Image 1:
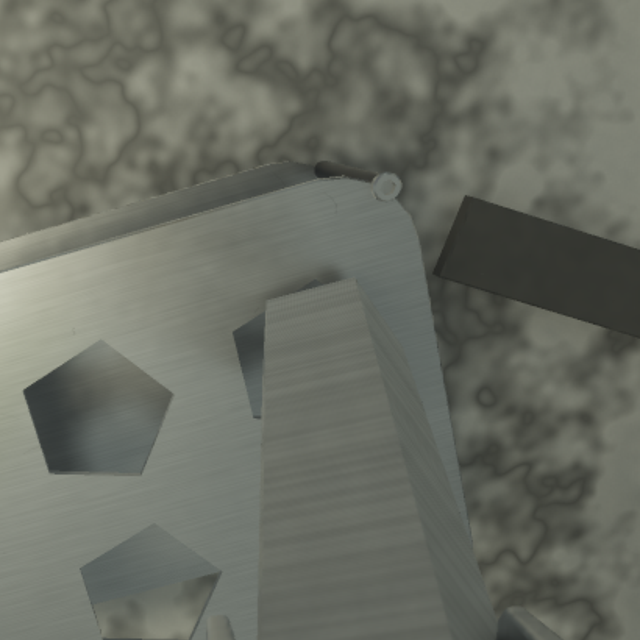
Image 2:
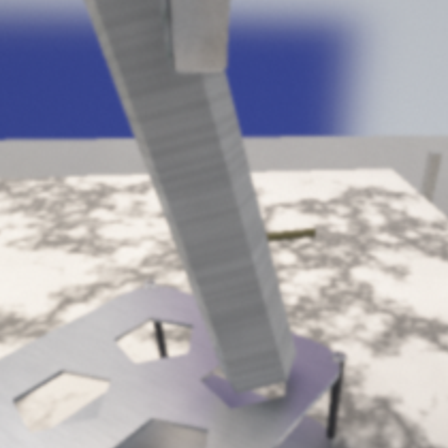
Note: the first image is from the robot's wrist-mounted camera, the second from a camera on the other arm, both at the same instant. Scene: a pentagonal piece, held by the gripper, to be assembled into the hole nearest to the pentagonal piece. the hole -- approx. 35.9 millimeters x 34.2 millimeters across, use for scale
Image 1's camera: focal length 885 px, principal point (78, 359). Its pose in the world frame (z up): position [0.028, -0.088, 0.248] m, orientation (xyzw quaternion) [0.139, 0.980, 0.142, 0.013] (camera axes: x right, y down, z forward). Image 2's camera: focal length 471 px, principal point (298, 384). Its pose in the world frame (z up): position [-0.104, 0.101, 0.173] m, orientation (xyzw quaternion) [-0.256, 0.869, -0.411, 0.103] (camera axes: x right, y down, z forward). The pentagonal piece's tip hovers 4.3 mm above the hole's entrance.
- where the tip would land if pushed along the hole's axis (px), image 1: (319, 338)
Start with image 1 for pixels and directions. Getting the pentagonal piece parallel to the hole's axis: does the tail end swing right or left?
right
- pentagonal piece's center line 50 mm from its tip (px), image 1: (340, 451)
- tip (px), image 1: (325, 343)
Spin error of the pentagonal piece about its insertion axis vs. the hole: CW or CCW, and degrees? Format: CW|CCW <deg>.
CW 14
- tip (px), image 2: (259, 369)
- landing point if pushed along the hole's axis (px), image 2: (260, 377)
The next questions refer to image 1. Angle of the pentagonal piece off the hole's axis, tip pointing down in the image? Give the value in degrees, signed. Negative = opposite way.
-7
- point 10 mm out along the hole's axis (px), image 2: (245, 359)
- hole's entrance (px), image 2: (246, 378)
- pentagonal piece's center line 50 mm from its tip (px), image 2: (223, 251)
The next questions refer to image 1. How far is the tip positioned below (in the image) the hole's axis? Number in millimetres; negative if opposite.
-4.9
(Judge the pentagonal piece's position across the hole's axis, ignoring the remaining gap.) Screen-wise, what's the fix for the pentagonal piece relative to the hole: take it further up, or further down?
Take it further down on the screen.
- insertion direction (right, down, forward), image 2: [-0.03, 0.77, 0.64]
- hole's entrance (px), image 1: (306, 358)
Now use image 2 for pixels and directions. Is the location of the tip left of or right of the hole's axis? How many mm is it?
right, 5.5 mm
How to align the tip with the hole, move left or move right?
left
